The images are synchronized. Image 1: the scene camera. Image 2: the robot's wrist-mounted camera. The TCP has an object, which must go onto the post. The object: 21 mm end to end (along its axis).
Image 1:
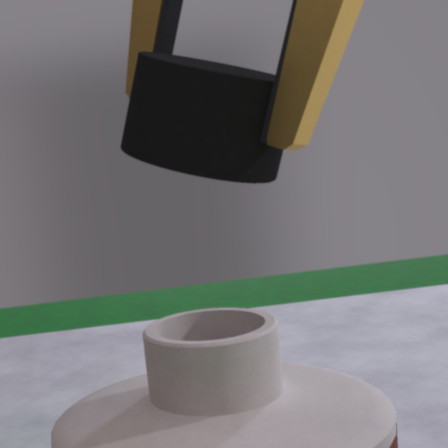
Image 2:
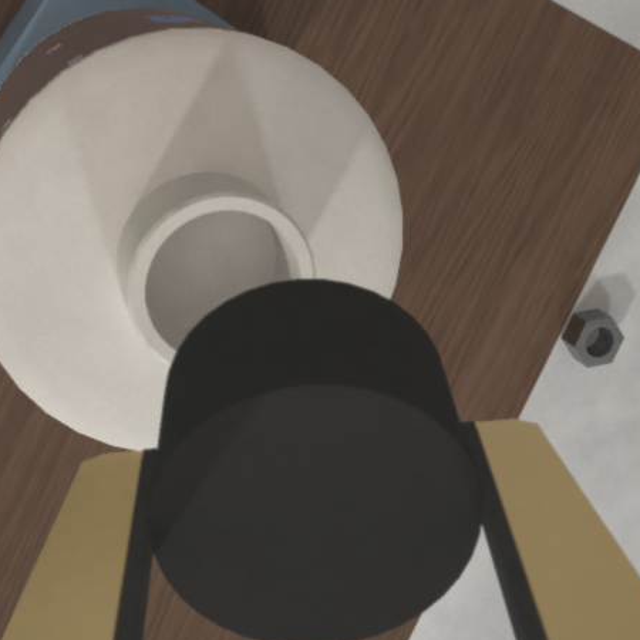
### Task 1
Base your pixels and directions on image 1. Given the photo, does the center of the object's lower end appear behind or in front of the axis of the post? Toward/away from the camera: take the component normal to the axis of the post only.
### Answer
behind

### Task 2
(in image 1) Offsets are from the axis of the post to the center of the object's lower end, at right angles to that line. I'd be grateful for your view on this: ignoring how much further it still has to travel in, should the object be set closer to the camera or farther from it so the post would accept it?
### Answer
closer

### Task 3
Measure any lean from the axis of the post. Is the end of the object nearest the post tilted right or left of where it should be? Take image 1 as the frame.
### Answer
left

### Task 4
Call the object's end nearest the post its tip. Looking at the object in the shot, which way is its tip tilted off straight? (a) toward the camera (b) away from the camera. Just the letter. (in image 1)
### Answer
b

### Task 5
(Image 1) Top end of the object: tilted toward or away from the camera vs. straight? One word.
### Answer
toward
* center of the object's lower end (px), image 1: x=197, y=162
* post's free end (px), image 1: x=209, y=324
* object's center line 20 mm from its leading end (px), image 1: x=217, y=73
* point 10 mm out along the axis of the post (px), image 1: x=205, y=282
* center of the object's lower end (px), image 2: x=306, y=400
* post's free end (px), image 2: x=224, y=287
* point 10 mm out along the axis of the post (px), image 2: x=238, y=308
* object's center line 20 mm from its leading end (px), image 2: x=315, y=515
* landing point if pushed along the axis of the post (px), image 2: x=240, y=305
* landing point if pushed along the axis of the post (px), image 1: x=212, y=319
